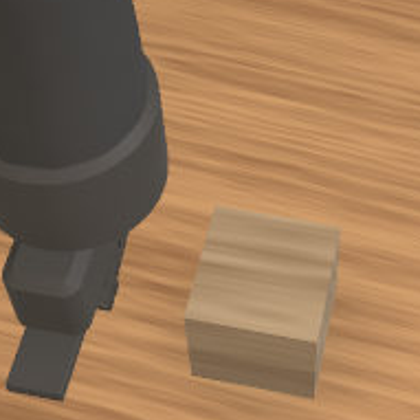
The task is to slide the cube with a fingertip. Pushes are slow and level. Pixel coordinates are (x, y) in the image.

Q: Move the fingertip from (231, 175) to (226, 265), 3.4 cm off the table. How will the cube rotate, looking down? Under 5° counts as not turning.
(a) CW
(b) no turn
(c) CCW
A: c
